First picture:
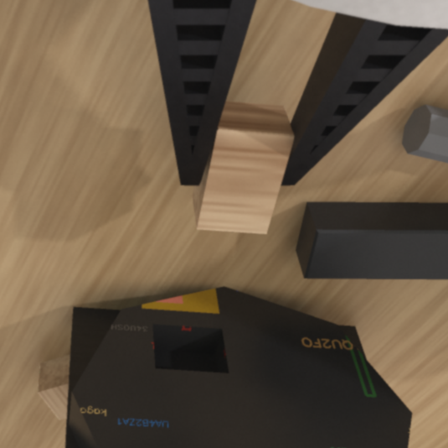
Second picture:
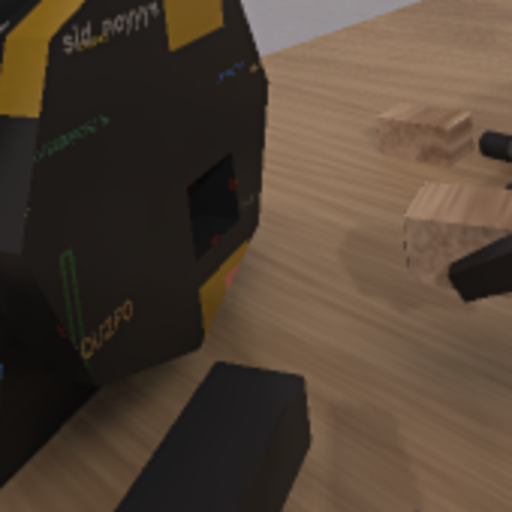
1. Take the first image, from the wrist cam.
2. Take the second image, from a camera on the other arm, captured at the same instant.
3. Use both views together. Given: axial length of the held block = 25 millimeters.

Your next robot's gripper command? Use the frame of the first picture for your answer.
It's lined up and straight, so guide it straight in.

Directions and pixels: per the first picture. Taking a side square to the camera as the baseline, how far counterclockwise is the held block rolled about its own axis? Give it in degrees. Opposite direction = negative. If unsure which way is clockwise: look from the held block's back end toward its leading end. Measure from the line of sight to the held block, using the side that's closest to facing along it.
15
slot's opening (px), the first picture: (189, 347)
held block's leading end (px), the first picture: (228, 215)
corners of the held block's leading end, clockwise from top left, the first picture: (192, 197), (257, 201), (266, 234), (196, 230)
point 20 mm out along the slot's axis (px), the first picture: (203, 292)
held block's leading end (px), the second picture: (417, 229)
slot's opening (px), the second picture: (214, 204)
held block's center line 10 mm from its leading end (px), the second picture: (471, 236)
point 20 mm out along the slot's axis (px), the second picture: (300, 215)
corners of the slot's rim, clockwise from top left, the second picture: (186, 187), (231, 151), (239, 219), (195, 262)
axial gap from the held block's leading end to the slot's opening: 44.4 mm
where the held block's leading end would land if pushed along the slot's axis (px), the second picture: (211, 202)
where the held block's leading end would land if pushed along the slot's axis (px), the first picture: (194, 350)
